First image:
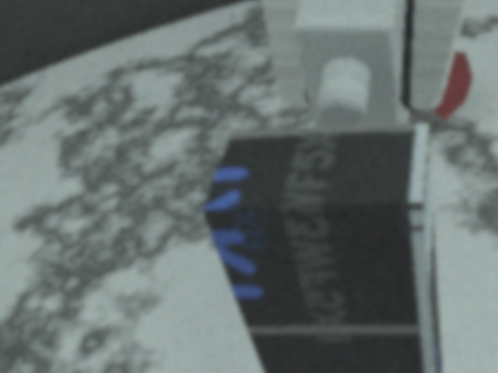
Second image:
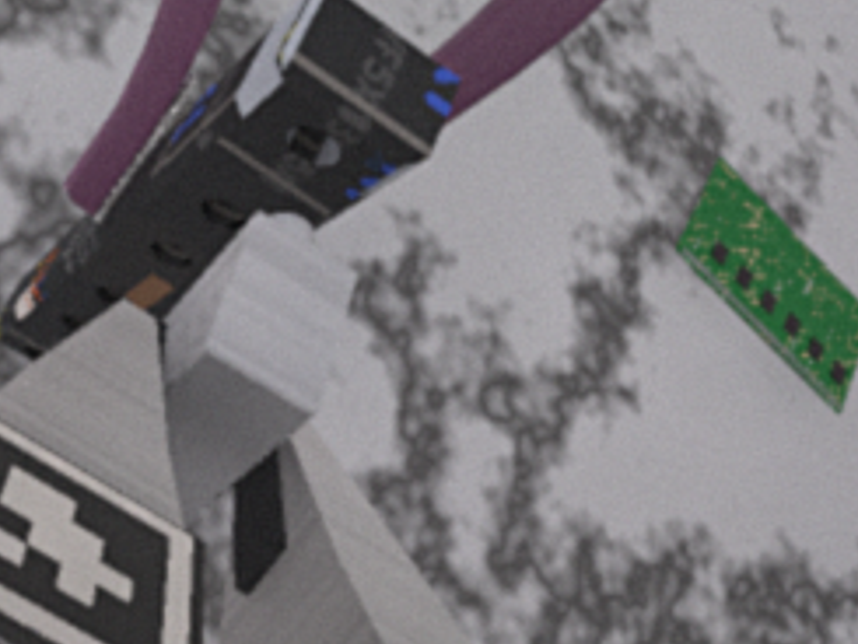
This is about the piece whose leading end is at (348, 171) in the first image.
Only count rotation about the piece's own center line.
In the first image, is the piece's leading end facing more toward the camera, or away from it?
Toward
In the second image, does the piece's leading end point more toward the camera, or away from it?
Away
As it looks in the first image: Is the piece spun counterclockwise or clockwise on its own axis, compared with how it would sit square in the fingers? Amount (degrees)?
1 degree clockwise
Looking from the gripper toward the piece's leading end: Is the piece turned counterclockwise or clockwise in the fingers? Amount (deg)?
1 degree counterclockwise
